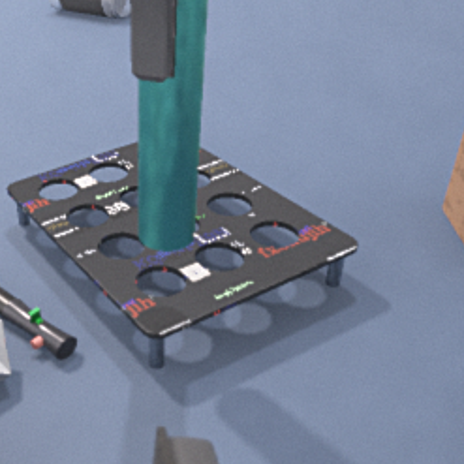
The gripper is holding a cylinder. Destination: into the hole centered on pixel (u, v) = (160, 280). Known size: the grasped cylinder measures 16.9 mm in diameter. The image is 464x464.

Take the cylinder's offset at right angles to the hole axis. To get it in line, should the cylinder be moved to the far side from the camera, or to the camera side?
To the far side from the camera, 9 mm.
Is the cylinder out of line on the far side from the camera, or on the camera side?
On the camera side, 9 mm.
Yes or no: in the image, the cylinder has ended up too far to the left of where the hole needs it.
No
